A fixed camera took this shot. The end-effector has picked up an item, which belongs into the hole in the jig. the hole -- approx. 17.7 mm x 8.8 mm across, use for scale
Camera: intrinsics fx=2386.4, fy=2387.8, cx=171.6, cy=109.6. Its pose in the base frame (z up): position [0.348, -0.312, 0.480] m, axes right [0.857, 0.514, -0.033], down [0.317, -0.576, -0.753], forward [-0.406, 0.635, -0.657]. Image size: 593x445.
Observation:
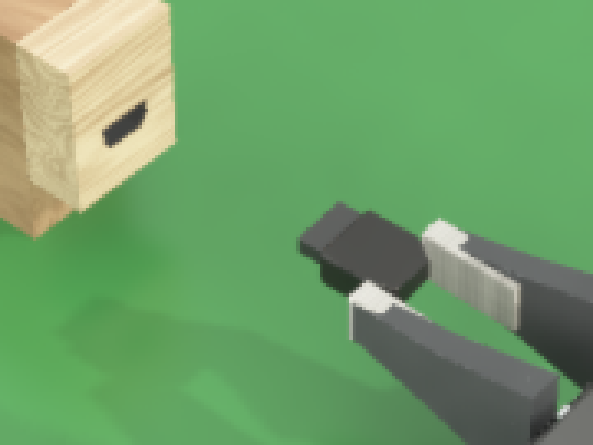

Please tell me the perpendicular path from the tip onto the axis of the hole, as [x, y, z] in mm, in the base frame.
[0.0, -0.1, -3.7]

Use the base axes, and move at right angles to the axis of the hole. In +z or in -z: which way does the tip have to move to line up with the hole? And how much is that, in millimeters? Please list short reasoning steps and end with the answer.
Move down in the image ≈ 2.4 mm, along [-0.16, -0.77, -0.62]
Move away from the camera ≈ 2.9 mm, along [0.13, 0.61, -0.78]
z: 2.4 × -0.62 + 2.9 × -0.78 = -3.8 mm
So: -z, 3.8 mm

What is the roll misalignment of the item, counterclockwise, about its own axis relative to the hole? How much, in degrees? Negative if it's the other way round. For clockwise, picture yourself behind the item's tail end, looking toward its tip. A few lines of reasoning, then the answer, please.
Across its tip, its midline runs from [297, 249] to [338, 212]
Matched to the hole, that would run from [297, 248] to [338, 212]
So it's rolled about 2° counterclockwise
So: 2

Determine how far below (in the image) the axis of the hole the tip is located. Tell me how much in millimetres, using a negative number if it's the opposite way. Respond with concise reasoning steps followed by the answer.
Tip at [318, 230], hole at [125, 125]
Gap along the axis ≈ 69.8 mm
Pushed straight in, it lands at [125, 115]
Its miss has a component of 8.6 px up in the image
Scale that way ≈ 3.61 px/mm
Offset = 8.6 / 3.61 = 2.4 mm
So: -2.4

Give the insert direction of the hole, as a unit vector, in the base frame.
[-0.98, 0.21, 0.00]

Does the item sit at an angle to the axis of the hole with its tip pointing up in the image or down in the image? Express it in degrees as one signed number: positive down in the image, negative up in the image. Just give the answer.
1

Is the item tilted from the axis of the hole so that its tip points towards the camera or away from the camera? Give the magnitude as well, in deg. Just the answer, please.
towards, 1 degree

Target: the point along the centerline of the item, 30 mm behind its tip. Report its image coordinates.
[410, 282]

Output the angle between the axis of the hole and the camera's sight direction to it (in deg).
57 degrees

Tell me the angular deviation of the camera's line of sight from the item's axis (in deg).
64 degrees

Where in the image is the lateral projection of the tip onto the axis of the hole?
[317, 241]
